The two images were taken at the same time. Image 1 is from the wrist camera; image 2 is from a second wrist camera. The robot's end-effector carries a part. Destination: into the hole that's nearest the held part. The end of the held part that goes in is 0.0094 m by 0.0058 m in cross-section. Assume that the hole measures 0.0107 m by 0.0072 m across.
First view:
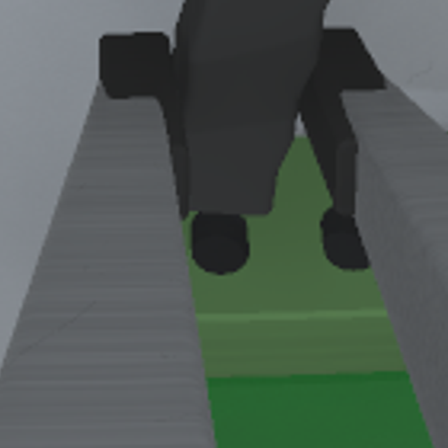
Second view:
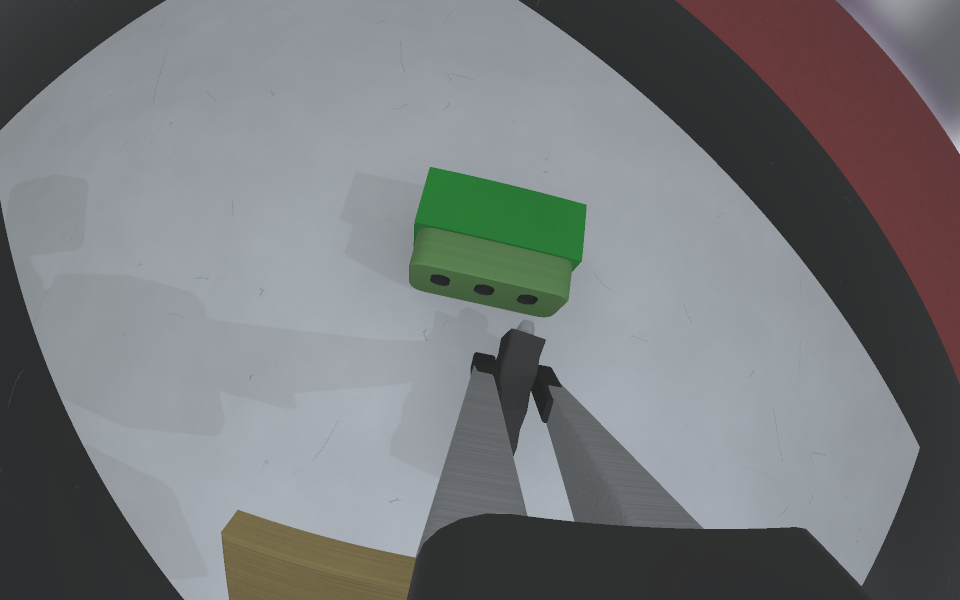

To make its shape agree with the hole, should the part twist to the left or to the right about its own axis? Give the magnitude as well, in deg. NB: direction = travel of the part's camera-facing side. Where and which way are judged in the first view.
Right, 2 degrees

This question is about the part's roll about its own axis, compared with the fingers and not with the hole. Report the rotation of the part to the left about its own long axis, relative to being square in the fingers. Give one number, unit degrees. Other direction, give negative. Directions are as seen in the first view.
4

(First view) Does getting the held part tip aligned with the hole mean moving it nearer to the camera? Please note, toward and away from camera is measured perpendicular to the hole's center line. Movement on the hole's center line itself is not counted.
Yes

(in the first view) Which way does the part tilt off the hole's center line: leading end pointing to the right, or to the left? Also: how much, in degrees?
Left, 6 degrees

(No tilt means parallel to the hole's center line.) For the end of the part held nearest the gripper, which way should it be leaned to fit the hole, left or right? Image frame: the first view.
left
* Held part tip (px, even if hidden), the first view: (207, 186)
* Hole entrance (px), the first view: (219, 239)
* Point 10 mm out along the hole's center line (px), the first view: (223, 190)
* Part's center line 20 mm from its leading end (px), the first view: (234, 77)
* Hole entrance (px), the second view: (527, 299)
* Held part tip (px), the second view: (527, 322)
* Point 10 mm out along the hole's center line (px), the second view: (523, 325)
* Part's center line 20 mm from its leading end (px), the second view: (512, 374)
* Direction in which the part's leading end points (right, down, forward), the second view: [0.29, -0.90, 0.33]
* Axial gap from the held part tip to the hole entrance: 8.1 mm
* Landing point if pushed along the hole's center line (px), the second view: (530, 302)
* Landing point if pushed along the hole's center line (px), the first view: (204, 225)
